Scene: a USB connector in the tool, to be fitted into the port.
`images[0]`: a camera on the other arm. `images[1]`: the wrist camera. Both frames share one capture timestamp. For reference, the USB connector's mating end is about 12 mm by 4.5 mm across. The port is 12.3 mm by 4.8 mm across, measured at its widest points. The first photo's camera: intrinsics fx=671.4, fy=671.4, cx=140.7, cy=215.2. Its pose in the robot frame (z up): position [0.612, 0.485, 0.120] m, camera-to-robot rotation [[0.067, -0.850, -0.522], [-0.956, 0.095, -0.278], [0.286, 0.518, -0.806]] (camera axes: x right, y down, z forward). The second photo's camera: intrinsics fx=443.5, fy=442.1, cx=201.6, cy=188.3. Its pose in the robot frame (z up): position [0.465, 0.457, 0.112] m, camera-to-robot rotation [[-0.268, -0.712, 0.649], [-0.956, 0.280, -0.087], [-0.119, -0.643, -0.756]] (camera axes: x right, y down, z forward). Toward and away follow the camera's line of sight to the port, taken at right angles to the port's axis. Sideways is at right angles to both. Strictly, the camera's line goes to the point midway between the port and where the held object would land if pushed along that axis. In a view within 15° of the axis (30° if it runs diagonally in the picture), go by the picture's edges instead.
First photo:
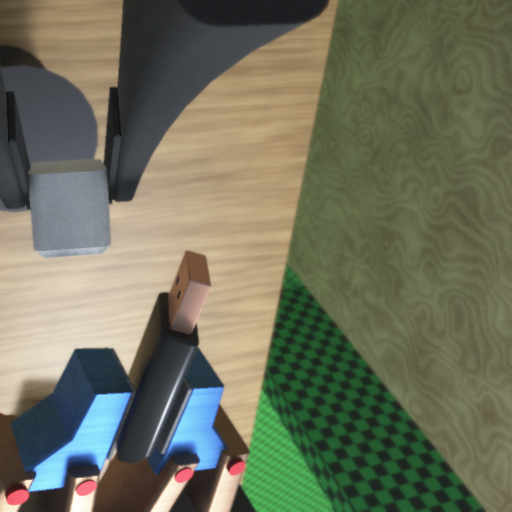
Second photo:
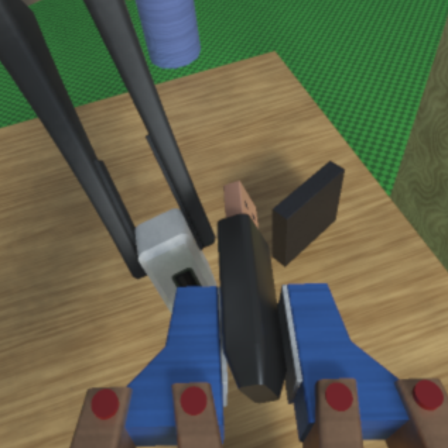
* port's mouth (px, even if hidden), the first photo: (76, 240)
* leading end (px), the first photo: (198, 266)
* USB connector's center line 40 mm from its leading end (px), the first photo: (138, 416)
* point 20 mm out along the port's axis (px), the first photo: (82, 325)
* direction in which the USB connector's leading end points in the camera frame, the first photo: [0.30, -0.86, -0.42]
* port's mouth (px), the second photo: (190, 288)
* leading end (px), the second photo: (239, 196)
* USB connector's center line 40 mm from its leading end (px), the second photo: (255, 348)
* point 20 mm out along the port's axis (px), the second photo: (204, 338)
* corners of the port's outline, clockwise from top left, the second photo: (174, 276), (189, 269), (205, 299), (191, 306)
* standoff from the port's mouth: 2.3 mm
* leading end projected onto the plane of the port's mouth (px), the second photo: (237, 192)
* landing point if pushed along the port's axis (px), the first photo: (197, 255)

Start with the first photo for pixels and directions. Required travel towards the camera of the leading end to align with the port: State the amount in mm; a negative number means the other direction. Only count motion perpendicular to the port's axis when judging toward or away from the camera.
-19.7

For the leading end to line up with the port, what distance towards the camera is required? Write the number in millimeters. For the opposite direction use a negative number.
-19.7

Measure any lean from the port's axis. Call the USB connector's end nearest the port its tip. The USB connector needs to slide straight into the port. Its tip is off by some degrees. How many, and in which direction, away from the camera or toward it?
16 degrees, toward the camera.

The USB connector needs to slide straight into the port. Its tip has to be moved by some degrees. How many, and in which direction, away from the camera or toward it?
16 degrees, away from the camera.

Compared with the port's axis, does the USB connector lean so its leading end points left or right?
right

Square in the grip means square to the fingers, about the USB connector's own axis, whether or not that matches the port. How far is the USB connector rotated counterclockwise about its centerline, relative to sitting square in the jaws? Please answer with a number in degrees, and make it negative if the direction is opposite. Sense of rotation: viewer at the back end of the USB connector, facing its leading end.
23

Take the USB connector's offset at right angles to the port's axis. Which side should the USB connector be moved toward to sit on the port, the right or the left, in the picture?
left

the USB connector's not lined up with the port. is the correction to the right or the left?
to the left

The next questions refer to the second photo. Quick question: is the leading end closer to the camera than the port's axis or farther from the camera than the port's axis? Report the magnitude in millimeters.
closer, 22.9 mm

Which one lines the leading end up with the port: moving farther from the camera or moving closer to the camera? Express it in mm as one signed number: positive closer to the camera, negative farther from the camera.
-22.9

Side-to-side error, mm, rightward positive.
22.2 mm

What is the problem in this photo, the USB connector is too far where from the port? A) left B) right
B
